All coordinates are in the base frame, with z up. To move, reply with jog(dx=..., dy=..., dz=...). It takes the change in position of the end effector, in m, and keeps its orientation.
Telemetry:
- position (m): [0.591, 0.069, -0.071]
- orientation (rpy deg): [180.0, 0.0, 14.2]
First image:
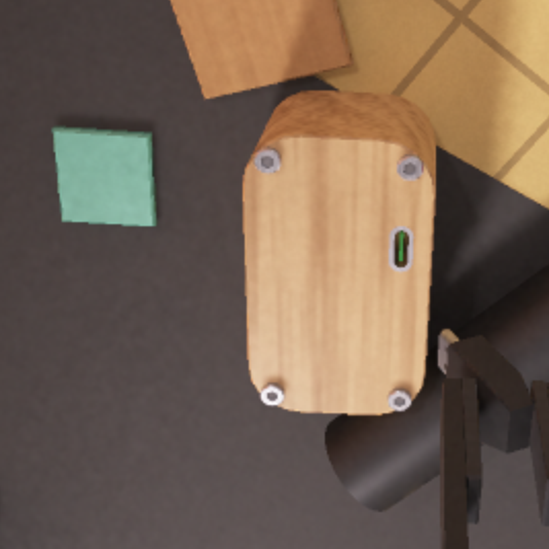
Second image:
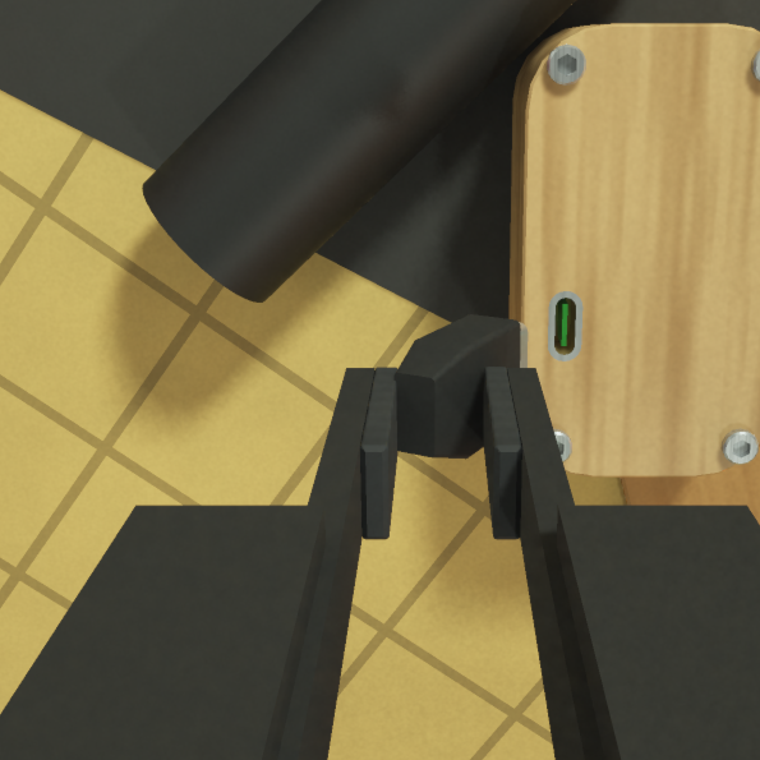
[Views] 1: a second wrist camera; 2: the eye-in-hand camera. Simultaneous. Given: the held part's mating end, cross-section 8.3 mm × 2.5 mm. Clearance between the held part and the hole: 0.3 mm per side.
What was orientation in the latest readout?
[180.0, 0.0, 14.2]

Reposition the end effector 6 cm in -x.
jog(dx=-0.060, dy=0.000, dz=0.000)
